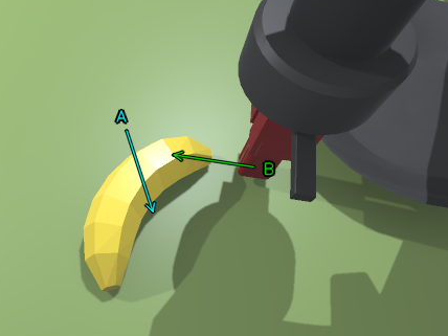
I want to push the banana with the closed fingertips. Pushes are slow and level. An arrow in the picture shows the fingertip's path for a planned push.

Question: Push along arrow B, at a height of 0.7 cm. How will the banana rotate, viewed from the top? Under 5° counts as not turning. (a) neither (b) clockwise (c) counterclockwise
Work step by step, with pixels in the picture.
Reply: The push goes from (254, 167) to (173, 154).
In the picture, it goes mostly left.
The center of mass is at (137, 194). Projected to the push's height, it's at (137, 199).
The push's line passes above the center of mass.
Pushing left, above the center of mass, turns it counterclockwise.
Answer: c
